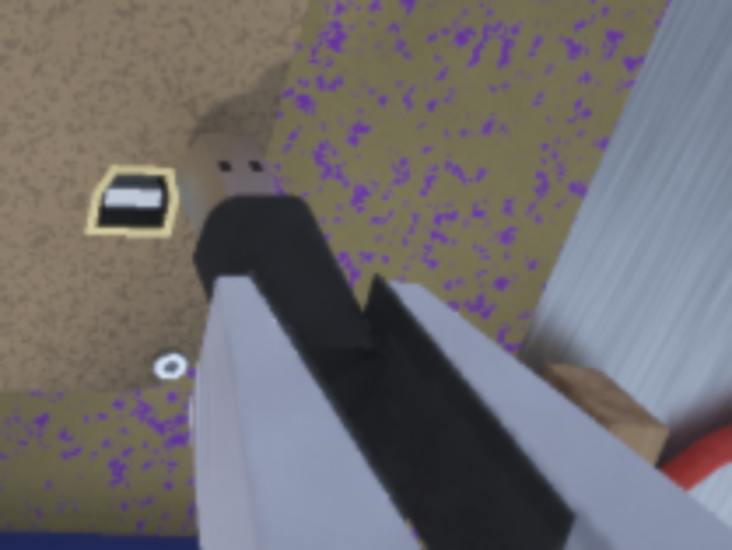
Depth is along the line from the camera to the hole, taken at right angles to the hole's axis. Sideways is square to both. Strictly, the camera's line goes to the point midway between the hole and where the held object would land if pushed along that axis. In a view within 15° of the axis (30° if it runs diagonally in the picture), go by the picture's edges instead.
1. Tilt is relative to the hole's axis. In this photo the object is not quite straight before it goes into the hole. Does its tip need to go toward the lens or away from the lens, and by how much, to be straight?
Away from the lens, 10°
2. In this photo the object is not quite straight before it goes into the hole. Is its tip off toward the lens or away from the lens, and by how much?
Toward the lens, 10°
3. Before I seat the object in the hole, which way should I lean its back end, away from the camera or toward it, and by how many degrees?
Toward the camera, by 10 degrees.
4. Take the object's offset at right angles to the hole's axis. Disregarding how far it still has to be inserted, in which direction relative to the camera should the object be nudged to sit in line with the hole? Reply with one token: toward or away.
away
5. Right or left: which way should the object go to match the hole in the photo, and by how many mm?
Left, 10.4 mm
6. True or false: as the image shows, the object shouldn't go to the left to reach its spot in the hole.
False
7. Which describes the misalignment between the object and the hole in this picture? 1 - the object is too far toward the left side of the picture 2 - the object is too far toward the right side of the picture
2
